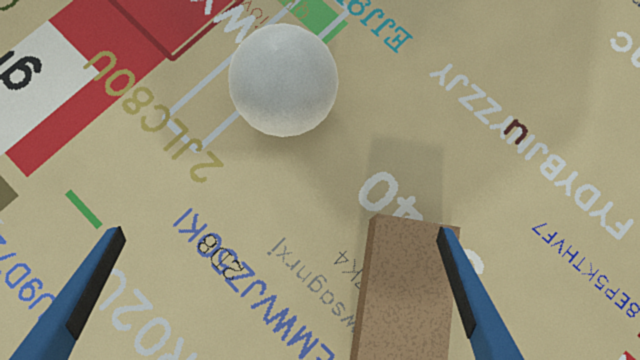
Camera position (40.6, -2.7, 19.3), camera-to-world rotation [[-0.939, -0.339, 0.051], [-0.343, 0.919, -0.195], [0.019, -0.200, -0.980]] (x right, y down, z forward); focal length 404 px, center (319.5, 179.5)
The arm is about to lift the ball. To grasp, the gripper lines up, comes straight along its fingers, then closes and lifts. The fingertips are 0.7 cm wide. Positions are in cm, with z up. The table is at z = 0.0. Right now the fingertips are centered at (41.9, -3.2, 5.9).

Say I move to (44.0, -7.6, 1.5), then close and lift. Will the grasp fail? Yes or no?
Yes

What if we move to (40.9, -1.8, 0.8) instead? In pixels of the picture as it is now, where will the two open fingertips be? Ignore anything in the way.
(181, 280) and (414, 279)
